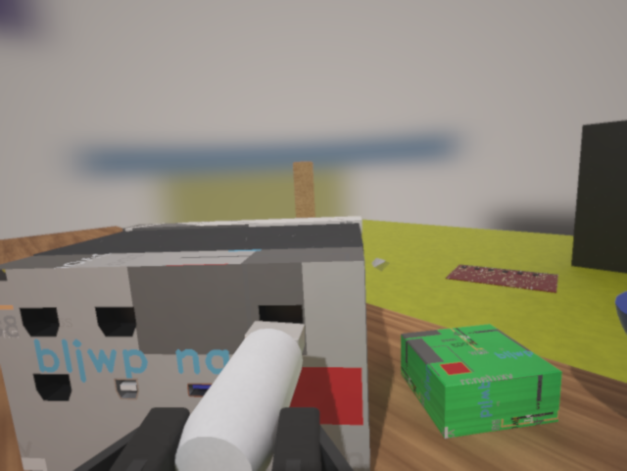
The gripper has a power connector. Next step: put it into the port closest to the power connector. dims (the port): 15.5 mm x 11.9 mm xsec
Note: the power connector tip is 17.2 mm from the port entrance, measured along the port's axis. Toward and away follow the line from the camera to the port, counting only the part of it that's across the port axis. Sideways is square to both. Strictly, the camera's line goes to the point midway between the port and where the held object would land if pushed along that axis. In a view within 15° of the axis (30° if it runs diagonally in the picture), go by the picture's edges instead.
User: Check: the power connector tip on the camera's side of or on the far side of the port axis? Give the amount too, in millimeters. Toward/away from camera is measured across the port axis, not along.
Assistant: Camera's side, 2.9 mm

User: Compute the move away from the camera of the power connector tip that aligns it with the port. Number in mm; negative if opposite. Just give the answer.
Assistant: 2.9

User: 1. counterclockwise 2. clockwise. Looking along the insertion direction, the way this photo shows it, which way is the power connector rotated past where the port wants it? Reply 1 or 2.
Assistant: 2

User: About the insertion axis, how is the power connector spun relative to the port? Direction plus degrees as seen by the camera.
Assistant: CW 3°

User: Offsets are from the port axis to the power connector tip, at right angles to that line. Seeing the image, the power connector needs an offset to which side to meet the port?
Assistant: The left

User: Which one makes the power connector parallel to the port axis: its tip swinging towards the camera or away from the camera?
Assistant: Away

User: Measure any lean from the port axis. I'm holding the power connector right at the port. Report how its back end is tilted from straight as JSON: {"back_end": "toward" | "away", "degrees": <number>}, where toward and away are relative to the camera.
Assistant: {"back_end": "away", "degrees": 2}

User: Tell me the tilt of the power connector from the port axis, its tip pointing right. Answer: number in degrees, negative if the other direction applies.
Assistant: 2

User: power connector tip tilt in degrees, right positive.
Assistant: 2
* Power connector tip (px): (280, 339)
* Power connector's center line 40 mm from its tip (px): (228, 442)
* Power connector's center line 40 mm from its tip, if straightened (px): (238, 441)
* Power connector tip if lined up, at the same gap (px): (270, 345)
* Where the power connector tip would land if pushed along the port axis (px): (289, 316)
